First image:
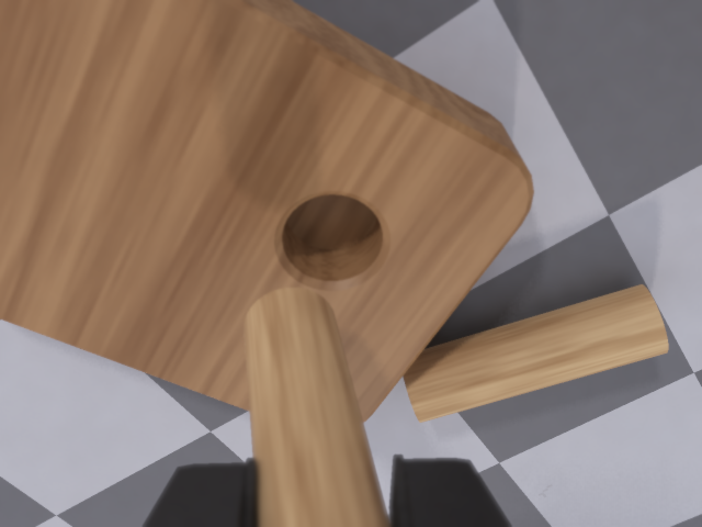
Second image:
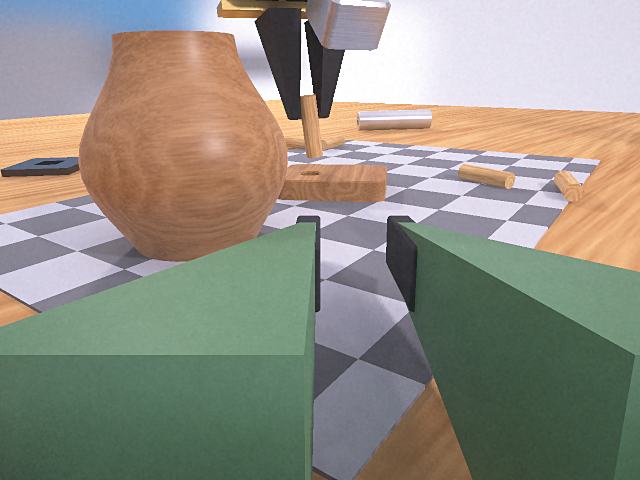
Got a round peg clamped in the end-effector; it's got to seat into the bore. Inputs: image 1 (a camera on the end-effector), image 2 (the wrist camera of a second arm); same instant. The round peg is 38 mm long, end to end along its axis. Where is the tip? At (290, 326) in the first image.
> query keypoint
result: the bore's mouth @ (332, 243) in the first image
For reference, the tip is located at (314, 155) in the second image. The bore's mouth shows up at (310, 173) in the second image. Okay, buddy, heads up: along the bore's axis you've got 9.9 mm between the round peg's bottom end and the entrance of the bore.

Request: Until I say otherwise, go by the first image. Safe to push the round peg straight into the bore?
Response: No. Tilt the round peg's tail end 7° left and 3° to the far side, pivoting on its tip. Shift the round peg 5.0 mm right and 5.4 mm to the near side. Then slide it straight in.
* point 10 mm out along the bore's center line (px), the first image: (334, 289)
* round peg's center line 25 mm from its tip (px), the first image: (317, 490)
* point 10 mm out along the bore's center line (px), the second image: (309, 157)
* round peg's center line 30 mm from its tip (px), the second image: (308, 109)
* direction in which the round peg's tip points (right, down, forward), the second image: [0.12, 0.90, 0.42]
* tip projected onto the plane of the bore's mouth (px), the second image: (315, 171)
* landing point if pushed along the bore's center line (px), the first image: (292, 279)
